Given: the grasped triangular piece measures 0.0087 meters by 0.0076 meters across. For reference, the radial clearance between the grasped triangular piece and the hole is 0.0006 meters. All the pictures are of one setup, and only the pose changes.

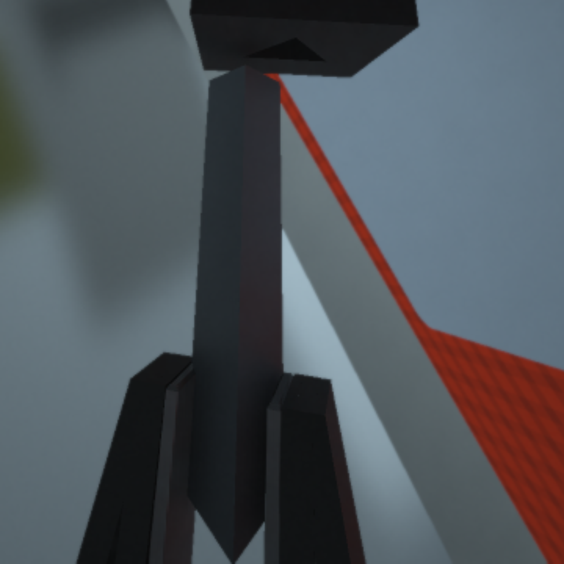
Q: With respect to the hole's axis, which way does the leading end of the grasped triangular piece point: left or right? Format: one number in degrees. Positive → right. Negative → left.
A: -1
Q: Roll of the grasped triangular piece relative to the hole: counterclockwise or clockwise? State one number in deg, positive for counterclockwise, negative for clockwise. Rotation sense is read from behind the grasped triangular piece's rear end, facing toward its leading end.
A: +1
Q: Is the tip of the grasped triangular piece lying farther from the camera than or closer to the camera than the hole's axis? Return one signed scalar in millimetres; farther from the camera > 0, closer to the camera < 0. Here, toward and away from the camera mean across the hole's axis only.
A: -0.3
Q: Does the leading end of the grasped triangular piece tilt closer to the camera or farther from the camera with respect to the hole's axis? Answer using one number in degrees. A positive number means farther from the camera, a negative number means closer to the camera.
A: +2
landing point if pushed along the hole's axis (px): (245, 50)

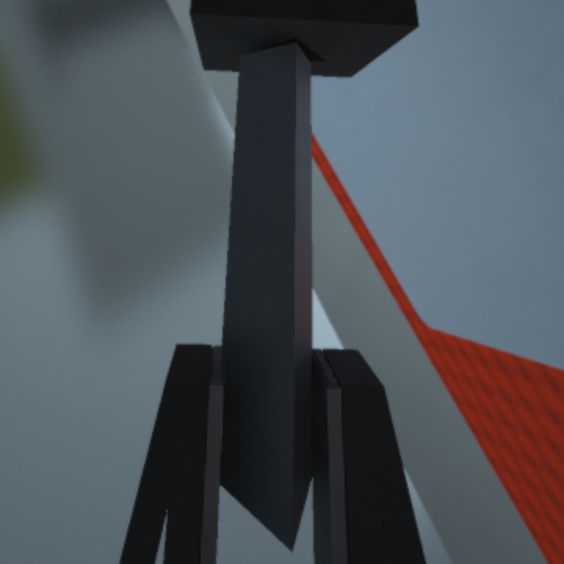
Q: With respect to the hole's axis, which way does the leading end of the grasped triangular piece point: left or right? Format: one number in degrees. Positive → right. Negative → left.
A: +1
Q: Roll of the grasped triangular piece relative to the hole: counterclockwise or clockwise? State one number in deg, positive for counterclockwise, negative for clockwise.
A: -10
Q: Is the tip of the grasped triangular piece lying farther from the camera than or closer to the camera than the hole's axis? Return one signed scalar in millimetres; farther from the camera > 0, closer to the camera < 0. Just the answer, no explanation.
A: -3.1
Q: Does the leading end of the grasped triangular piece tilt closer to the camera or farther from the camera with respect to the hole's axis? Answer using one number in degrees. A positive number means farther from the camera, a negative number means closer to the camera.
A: 0
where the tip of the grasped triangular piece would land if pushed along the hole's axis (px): (282, 45)

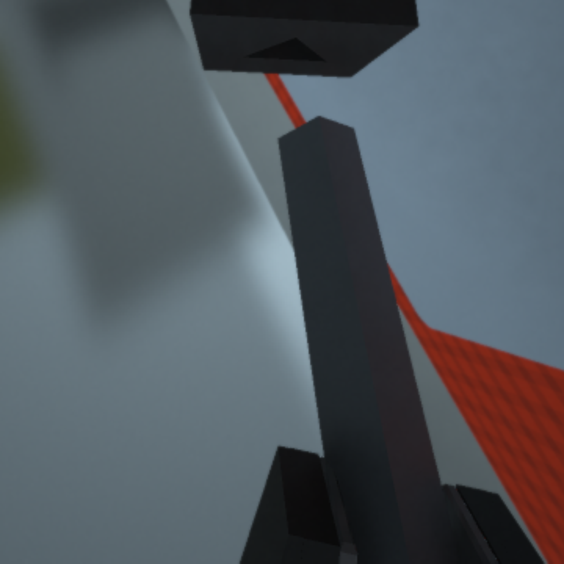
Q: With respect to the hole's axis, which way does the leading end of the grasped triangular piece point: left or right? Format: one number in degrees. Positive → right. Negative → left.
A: -10
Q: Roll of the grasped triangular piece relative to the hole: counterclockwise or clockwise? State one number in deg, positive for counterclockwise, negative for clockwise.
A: +8
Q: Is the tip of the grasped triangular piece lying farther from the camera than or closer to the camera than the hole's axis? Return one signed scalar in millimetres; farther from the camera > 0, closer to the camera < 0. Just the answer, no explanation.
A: -1.3
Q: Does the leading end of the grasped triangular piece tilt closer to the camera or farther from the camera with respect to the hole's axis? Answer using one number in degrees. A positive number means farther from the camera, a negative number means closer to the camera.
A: +8
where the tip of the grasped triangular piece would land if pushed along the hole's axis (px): (314, 50)

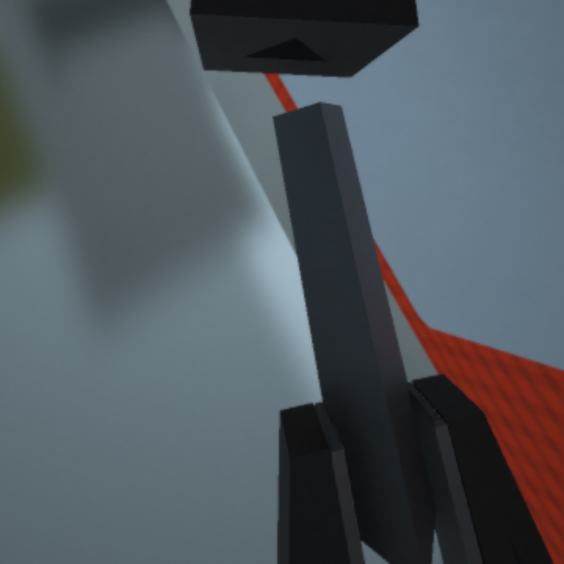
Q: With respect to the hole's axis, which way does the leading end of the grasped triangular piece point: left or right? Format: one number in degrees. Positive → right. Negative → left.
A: -11
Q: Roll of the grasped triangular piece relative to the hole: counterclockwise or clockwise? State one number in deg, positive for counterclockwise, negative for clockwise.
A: 0
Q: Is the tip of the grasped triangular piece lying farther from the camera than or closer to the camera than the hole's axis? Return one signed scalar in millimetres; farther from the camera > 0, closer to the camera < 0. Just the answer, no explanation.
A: +1.7
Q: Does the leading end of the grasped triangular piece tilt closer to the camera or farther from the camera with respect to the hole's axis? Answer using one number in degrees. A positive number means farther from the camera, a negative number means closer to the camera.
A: -2
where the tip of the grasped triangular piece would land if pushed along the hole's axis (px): (310, 56)

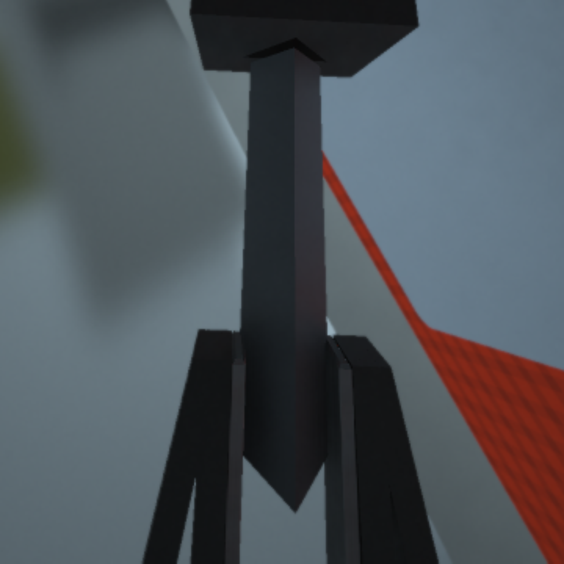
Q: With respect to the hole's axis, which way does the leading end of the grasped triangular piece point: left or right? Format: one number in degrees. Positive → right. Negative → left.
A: 0
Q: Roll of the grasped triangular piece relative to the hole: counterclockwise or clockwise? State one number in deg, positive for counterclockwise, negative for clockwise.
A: 0
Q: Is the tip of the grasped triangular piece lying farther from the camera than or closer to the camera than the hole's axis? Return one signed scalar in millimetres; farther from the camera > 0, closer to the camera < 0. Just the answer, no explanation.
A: 0.0
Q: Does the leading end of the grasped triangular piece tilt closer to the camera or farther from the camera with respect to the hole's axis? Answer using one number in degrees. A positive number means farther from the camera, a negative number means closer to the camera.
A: 0
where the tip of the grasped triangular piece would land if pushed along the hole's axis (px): (288, 52)

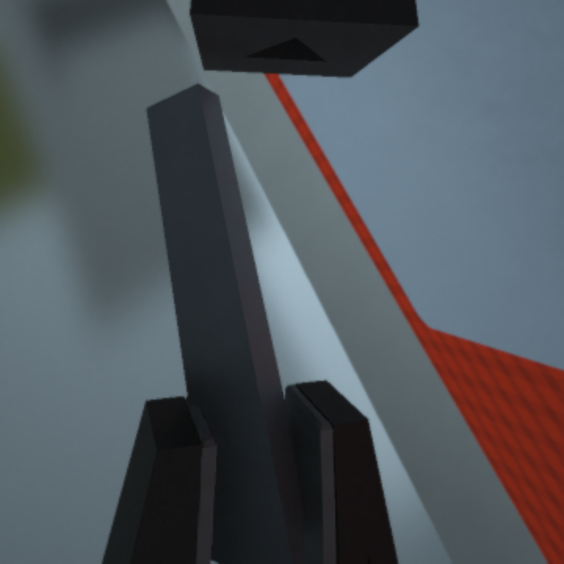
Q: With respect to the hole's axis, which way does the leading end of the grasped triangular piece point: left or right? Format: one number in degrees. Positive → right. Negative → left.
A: -16
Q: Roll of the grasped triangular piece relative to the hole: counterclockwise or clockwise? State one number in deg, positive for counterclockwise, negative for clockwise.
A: -17
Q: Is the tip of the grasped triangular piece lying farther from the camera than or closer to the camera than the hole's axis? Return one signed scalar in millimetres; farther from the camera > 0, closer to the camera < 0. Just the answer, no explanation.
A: -1.1
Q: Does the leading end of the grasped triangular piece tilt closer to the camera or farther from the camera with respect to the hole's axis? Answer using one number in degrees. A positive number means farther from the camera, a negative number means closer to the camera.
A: +2
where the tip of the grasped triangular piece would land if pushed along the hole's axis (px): (192, 45)

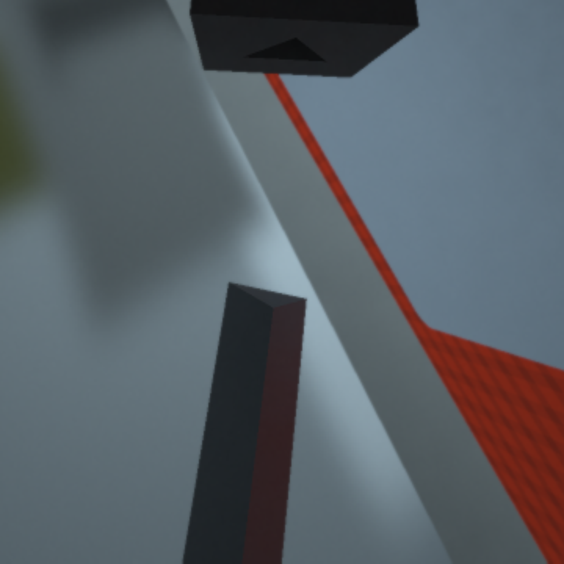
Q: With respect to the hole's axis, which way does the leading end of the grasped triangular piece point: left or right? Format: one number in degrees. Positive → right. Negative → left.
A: +7
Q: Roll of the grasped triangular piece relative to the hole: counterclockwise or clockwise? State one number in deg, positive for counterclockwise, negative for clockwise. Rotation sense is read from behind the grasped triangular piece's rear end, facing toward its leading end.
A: +1
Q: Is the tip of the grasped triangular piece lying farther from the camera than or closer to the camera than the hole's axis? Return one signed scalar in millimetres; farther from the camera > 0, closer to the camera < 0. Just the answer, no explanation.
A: +3.4
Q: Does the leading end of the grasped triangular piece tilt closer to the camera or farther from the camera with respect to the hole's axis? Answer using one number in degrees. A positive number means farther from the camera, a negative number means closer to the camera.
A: +3
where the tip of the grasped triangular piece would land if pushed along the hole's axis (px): (273, 59)

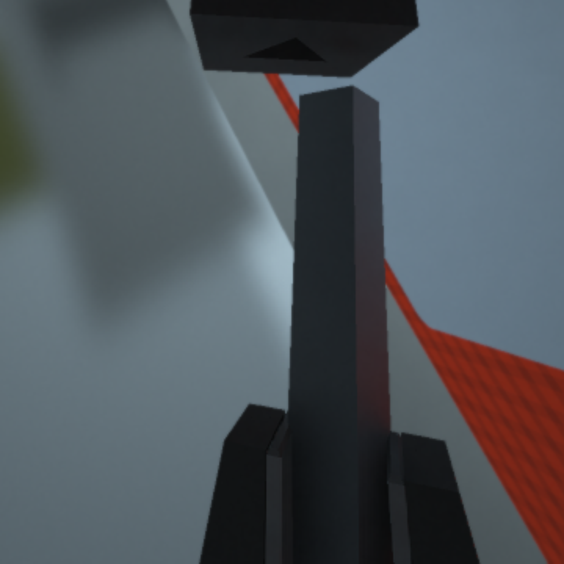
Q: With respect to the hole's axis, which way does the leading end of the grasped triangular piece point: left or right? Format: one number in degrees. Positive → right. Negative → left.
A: +3
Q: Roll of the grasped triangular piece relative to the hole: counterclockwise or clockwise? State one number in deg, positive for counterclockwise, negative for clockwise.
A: +4
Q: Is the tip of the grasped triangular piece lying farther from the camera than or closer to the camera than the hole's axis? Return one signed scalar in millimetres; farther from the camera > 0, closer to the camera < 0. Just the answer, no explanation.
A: -3.2
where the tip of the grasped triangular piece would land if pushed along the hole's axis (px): (340, 45)
